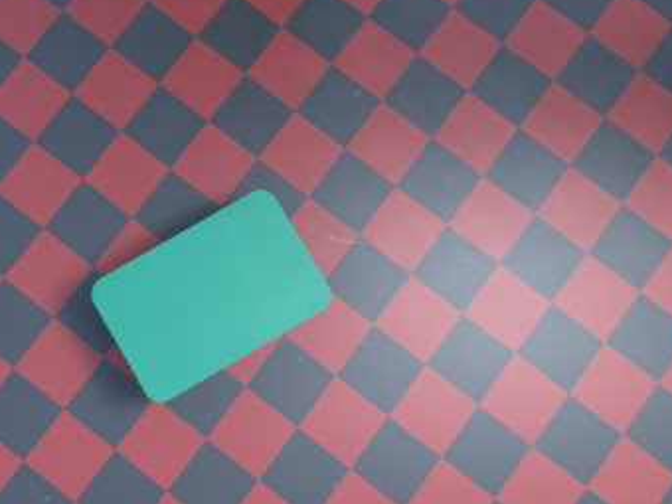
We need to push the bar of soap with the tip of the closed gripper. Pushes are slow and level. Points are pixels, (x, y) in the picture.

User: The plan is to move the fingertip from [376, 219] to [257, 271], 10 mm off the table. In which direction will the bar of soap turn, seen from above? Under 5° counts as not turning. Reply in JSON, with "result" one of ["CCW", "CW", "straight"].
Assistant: {"result": "straight"}
